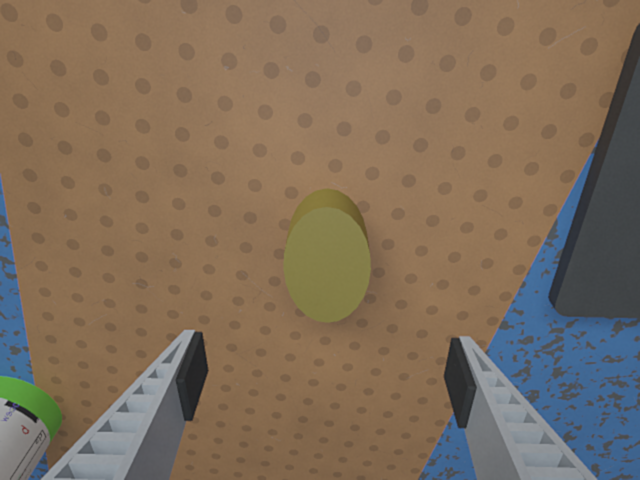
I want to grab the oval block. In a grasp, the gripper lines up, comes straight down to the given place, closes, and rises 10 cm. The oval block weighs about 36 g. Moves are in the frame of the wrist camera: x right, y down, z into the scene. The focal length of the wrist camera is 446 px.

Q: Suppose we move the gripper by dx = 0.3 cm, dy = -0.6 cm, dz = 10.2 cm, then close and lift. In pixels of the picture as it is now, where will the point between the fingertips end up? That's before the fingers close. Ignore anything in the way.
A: (329, 291)

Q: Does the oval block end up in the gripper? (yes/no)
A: yes

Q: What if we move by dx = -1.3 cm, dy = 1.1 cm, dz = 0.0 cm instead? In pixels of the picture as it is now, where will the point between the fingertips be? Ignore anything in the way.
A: (279, 392)

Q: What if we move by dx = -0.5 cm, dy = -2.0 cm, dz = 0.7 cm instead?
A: (310, 278)

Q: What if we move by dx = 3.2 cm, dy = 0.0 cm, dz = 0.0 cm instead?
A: (442, 353)

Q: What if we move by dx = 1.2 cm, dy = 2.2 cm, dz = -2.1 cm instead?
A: (379, 472)
